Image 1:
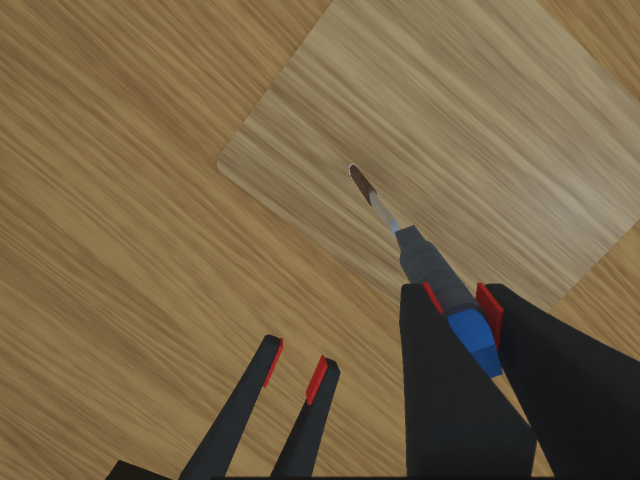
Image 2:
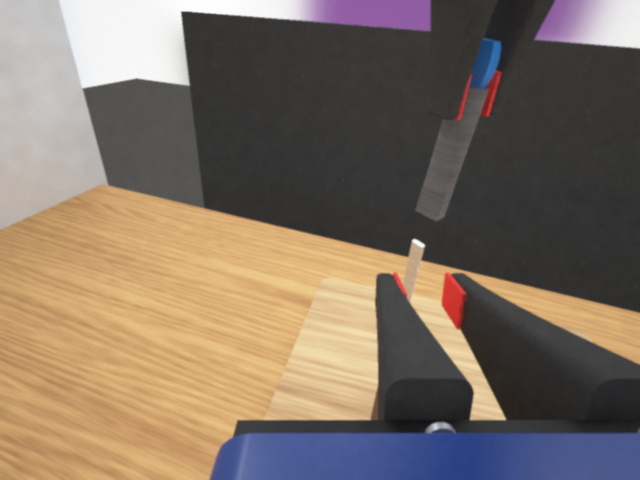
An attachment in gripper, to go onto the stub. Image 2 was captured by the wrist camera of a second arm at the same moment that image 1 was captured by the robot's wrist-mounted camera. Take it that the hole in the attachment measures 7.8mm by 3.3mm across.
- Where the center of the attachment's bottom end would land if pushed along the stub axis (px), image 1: (399,230)
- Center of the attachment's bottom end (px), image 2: (429,213)
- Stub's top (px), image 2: (418,243)
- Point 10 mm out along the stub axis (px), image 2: (422,226)
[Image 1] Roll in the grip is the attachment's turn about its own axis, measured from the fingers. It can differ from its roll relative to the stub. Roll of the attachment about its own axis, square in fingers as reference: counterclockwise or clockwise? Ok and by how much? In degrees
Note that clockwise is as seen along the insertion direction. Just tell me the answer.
Counterclockwise, 20 degrees
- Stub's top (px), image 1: (394,228)
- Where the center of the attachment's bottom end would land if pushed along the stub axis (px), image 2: (422,243)
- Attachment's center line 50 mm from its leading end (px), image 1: (450,306)
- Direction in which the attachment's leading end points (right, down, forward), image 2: [-0.10, 0.81, 0.58]
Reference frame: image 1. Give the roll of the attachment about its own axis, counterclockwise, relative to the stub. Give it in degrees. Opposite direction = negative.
10
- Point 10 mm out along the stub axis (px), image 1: (399,235)
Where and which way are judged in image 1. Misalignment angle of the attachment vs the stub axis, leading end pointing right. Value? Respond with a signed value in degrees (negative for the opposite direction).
-1
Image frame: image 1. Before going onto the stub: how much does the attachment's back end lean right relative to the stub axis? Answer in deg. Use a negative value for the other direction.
1
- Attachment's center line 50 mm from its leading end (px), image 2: (462,111)
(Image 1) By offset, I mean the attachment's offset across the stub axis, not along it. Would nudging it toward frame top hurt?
No
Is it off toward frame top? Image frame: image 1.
No
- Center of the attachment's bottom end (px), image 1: (408,242)
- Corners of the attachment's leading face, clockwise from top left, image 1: (394,231), (414,224), (423,253), (403,260)
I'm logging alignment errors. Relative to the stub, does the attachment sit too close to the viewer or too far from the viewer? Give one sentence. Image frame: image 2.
It sits too far from the viewer.
